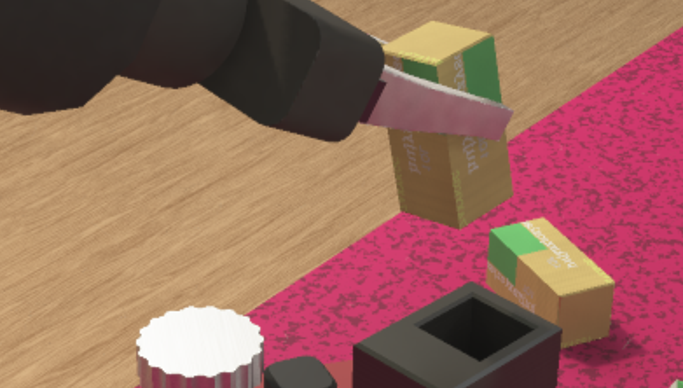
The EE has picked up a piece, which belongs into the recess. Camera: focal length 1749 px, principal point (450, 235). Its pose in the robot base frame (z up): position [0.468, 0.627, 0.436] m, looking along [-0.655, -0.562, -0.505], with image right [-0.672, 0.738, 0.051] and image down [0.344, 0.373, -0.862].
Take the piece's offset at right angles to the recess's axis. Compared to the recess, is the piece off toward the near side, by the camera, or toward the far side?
Toward the far side, 12.1 mm.
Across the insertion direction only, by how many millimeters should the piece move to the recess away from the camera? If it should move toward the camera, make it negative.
-12.1 mm
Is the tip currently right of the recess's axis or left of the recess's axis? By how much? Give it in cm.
0.98 cm left
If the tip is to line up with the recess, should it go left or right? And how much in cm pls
0.98 cm right
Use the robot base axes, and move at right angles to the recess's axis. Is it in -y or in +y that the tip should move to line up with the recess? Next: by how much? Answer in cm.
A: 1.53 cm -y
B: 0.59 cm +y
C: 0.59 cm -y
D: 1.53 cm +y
D
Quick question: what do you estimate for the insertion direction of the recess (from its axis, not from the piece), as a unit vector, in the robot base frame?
[0.00, 0.00, -1.00]
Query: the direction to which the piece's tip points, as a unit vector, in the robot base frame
[-0.09, 0.16, -0.98]
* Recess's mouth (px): (476, 325)
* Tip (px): (457, 205)
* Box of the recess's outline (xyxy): [417, 294, 535, 359]
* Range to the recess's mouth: 64.3 cm
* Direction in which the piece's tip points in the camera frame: [0.13, 0.87, 0.47]
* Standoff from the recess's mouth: 4.34 cm
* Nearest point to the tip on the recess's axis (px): (483, 223)
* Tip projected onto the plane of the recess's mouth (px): (451, 306)
